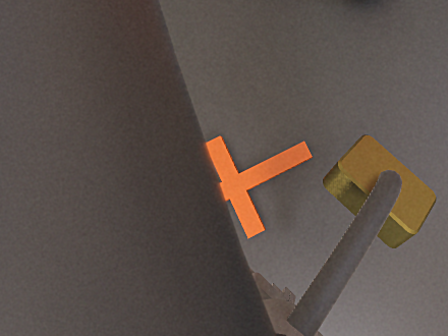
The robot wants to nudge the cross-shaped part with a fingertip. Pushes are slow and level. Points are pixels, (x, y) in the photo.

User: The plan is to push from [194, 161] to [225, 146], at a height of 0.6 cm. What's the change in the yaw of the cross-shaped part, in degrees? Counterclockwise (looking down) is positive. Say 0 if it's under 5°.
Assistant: -18
